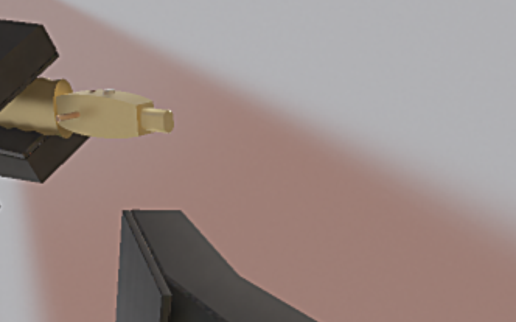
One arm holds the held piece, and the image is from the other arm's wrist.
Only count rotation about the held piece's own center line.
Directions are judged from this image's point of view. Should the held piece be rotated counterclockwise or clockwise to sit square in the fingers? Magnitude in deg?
29° counterclockwise
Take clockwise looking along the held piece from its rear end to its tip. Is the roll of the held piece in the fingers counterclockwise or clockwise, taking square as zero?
counterclockwise
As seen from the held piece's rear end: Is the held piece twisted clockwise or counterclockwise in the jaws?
counterclockwise
